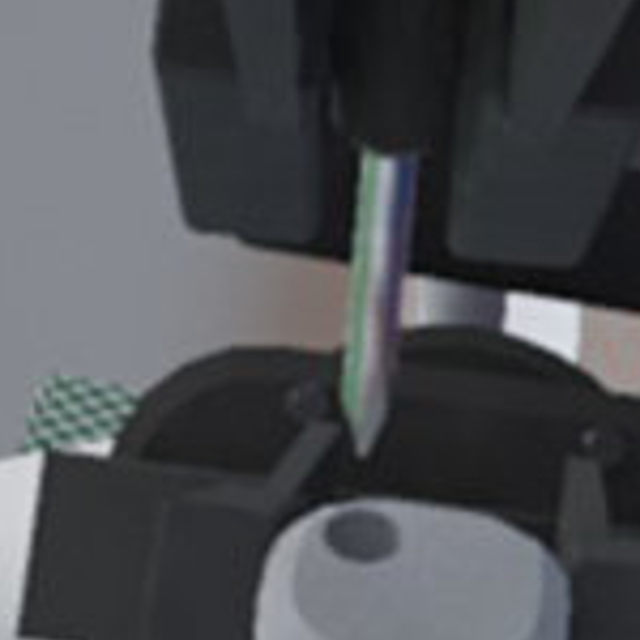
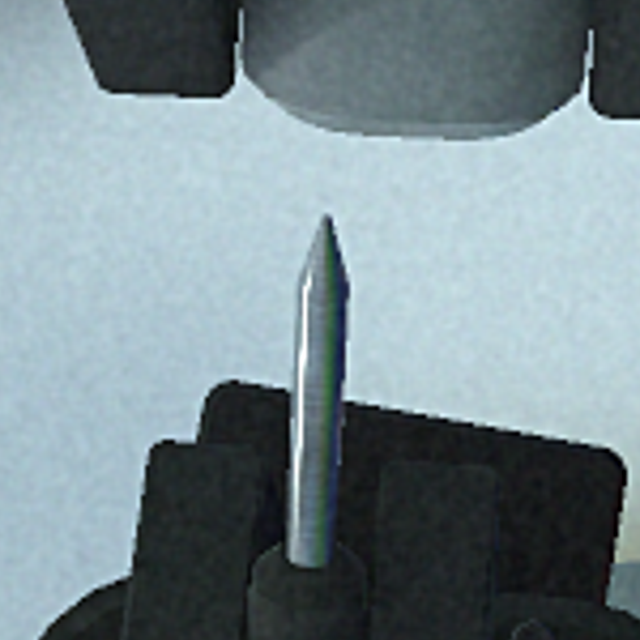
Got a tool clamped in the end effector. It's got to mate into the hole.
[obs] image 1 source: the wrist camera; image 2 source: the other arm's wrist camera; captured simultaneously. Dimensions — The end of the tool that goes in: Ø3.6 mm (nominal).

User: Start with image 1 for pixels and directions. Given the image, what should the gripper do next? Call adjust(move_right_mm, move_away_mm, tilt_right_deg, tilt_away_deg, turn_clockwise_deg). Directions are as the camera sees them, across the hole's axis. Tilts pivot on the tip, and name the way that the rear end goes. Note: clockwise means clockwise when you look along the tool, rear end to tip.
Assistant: adjust(0.7, 0.5, 0, 0, 0)
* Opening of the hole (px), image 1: x=362, y=535
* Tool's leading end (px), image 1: x=362, y=453
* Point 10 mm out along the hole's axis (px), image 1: x=373, y=433
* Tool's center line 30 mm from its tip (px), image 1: x=394, y=111
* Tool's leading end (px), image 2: x=326, y=214
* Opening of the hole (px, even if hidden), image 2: x=341, y=105
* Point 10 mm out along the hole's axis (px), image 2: x=335, y=238
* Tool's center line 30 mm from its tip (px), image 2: x=309, y=580
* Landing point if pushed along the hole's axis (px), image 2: x=331, y=101
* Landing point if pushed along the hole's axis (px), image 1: x=353, y=539
